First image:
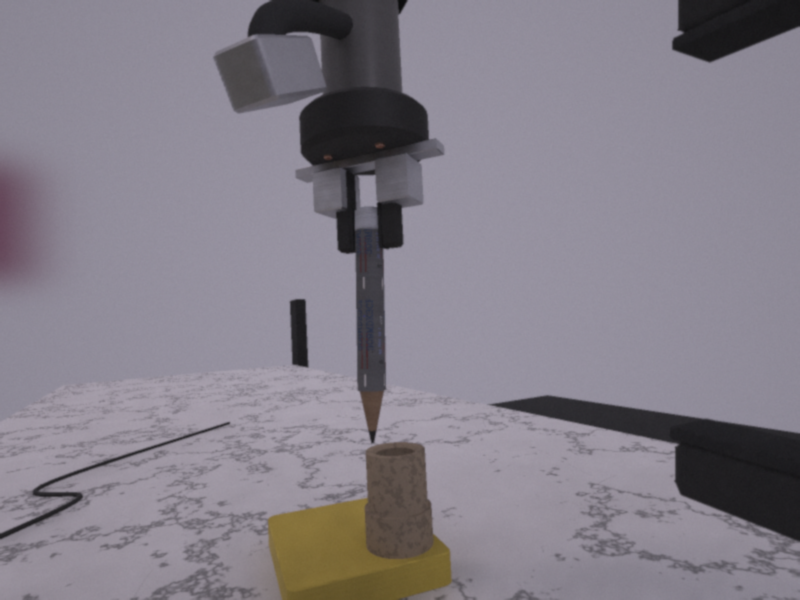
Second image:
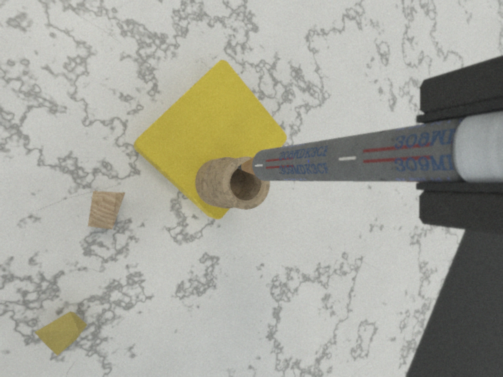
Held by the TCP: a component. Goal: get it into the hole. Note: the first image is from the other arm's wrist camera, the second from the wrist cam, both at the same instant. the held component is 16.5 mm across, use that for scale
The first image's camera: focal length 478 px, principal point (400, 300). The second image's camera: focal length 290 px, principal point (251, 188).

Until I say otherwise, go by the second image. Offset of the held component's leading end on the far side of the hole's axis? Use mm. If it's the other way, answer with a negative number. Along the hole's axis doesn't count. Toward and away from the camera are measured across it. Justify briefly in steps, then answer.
The second image: leading end at (238, 167), hole at (247, 183)
The first image: leading end at (372, 443), hole at (395, 449)
Let g be the gap along the axis, d the offset away from the second image's camera, and s the offset downward in the second image
s ≈ -10.1 mm
In the second image it looks -5.4 mm out along the axis: 0.45 g + 0.89 d + 0.05 s = -5.4
In the first image it looks 4.0 mm out along the axis: 0.97 g + 0.23 d - 0.11 s = 4.0
Solving: g = 4.9 mm, d = -8.0 mm
Answer: -8.0

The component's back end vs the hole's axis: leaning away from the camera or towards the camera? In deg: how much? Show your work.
Leading end at (238, 167)
50 mm back along its center line: (290, 163)
If it were straight, that would be at (284, 162)
The difference has a component of 5.4 px away from the camera
At about 1.8 px/mm, that's 5.4 / 1.8 = 3.0 mm
Its back end leans asin(3.0 / 50) = 3° that way, so its leading end points towards the camera
Answer: away, 3°

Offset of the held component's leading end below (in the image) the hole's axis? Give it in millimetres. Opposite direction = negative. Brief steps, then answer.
Leading end at (238, 167), hole at (247, 183)
Gap along the axis ≈ 4.9 mm
Pushed straight in, it lands at (235, 167)
Its miss has a component of 16.0 px up in the image
Scale that way ≈ 1.58 px/mm
Offset = 16.0 / 1.58 = 10.1 mm
Answer: -10.1

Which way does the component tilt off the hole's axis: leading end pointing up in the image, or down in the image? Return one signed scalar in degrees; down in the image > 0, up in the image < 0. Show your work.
Leading end at (238, 167)
50 mm back along its center line: (290, 163)
If it were straight, that would be at (284, 162)
The difference has a component of 0.6 px down in the image
At about 2.17 px/mm, that's 0.6 / 2.17 = 0.3 mm
Its back end leans asin(0.3 / 50) = 0° that way
Answer: 0
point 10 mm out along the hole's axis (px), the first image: (394, 431)
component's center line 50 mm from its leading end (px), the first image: (371, 354)
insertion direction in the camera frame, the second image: [-0.46, -0.02, 0.89]
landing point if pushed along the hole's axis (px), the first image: (373, 452)

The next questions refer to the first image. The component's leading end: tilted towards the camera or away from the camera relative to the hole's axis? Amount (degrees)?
towards, 3°

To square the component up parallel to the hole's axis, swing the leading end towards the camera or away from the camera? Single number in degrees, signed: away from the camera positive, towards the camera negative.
3
